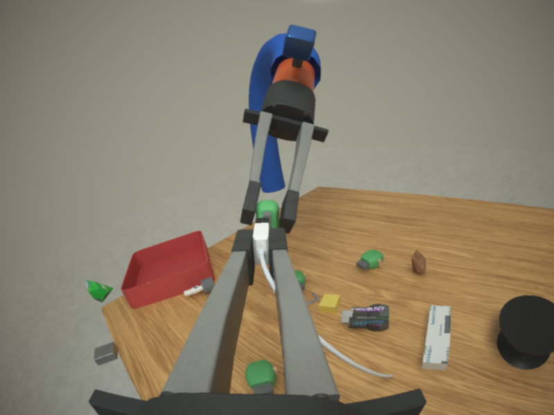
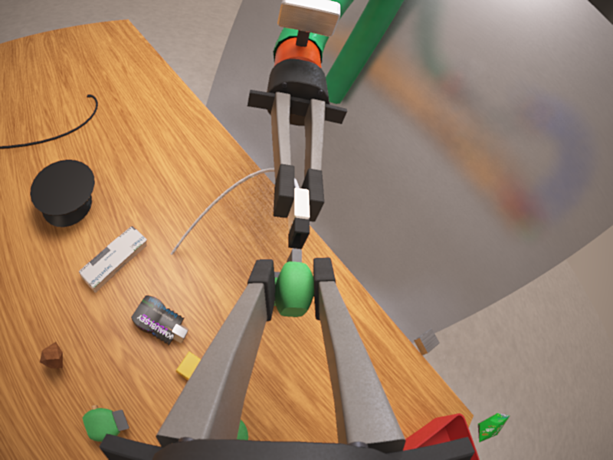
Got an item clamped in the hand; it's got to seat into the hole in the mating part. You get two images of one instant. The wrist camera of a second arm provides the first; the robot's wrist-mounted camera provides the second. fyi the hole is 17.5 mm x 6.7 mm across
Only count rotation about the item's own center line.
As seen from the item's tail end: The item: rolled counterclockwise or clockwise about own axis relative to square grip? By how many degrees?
16° clockwise

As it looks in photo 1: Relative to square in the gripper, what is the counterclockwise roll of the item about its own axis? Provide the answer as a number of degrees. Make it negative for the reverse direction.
16
